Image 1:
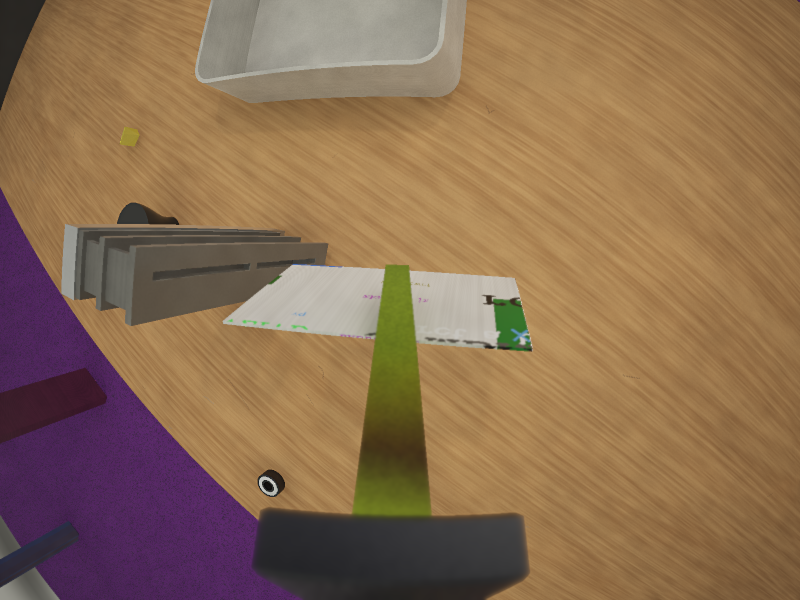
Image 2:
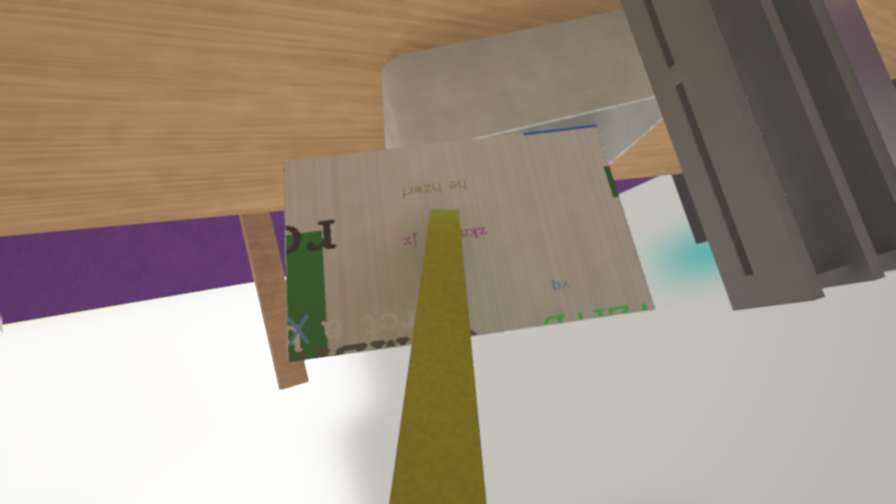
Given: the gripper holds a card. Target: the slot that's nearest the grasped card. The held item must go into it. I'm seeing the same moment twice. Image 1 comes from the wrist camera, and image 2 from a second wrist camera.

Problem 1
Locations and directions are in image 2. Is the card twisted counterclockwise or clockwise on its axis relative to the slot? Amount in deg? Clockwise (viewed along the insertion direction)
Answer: 14 deg counterclockwise
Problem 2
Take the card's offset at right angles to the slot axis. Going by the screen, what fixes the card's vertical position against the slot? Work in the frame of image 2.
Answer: Bring it higher
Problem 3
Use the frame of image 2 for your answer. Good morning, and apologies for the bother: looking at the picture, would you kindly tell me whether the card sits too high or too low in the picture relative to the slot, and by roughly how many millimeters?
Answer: Too low, by 3 mm
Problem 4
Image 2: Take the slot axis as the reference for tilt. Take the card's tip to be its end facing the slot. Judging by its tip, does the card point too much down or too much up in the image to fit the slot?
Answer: down
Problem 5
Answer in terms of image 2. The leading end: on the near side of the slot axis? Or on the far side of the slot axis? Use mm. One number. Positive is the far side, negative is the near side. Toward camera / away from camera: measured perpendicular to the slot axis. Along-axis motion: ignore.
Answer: 0
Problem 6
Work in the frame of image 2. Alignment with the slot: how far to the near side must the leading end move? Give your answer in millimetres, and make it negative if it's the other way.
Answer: 0
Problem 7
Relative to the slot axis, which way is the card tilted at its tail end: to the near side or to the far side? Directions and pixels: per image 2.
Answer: far side
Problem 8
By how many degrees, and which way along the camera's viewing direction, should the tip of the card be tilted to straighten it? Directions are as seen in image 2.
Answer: 10° away from the camera
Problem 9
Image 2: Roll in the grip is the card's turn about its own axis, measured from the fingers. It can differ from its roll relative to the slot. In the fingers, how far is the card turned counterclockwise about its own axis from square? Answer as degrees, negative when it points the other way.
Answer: -22
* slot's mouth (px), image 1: (207,270)
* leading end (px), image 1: (262,289)
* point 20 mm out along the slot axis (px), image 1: (247,282)
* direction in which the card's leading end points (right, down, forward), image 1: [-0.99, -0.07, 0.15]
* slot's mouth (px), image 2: (712,176)
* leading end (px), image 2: (623,209)
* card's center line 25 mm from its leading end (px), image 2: (527,222)
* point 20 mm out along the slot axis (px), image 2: (649,191)
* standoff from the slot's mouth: 29 mm
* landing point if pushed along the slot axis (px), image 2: (715,186)
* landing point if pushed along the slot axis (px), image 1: (202,271)
